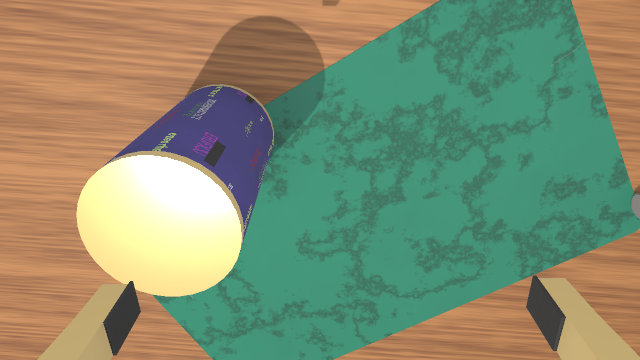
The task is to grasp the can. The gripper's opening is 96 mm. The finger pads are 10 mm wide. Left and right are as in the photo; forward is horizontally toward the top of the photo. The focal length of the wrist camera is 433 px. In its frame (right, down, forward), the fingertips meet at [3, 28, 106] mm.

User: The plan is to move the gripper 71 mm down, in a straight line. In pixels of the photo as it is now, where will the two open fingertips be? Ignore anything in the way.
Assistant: [208, 177] and [451, 172]

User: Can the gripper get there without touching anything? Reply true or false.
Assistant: false
